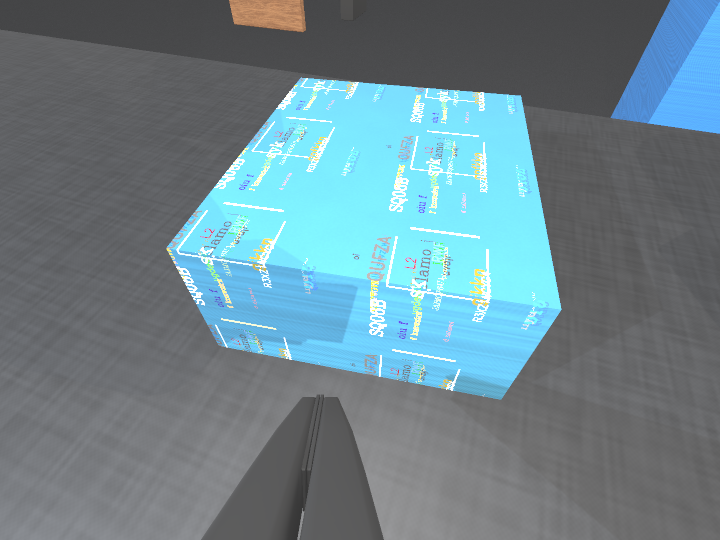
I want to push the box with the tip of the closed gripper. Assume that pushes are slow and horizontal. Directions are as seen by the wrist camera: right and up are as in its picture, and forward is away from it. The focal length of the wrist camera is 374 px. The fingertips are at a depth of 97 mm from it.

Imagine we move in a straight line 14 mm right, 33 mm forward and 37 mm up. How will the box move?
It slides along with almost no turn.

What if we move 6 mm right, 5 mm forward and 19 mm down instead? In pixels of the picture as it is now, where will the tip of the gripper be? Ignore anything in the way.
(345, 474)

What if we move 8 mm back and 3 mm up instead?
(317, 410)
